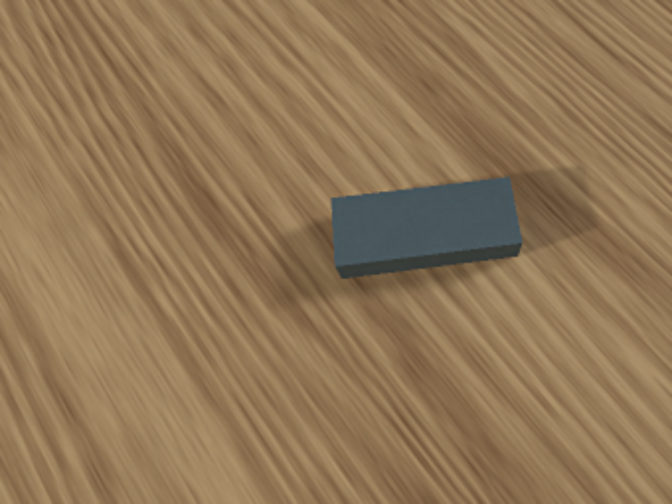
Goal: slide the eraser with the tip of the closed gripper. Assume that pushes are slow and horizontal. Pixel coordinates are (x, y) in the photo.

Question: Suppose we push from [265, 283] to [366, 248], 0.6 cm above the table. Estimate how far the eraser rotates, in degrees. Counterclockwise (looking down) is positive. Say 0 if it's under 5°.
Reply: 0
